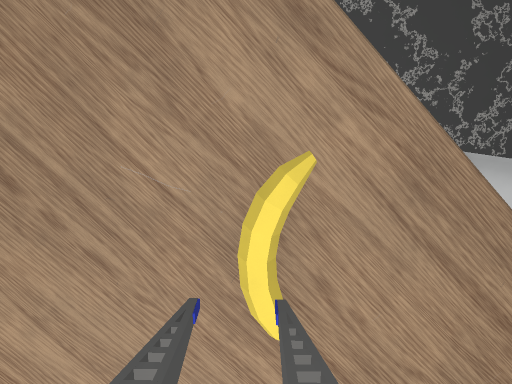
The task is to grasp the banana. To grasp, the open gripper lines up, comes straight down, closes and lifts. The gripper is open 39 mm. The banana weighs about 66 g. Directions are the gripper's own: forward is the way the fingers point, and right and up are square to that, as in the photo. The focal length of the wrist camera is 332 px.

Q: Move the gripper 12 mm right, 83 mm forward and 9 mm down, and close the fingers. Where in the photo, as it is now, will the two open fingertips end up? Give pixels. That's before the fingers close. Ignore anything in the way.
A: (234, 256) and (284, 257)

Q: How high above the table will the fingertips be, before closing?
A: 7 mm

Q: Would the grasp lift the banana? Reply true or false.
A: true

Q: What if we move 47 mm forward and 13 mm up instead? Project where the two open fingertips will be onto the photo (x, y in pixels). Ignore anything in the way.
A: (212, 246) and (271, 247)

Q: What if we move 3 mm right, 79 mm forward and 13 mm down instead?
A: (221, 263) and (273, 264)

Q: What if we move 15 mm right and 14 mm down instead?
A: (228, 327) and (301, 328)
